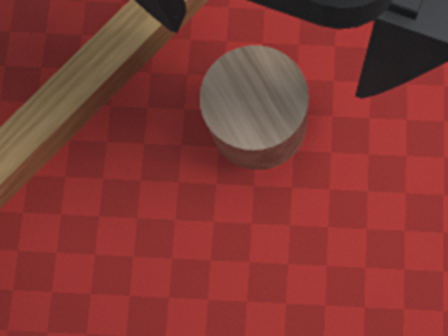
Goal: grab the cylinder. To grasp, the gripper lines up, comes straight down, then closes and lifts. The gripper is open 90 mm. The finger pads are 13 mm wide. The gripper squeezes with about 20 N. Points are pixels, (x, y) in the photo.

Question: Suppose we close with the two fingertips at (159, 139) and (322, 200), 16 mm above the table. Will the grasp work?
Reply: No.
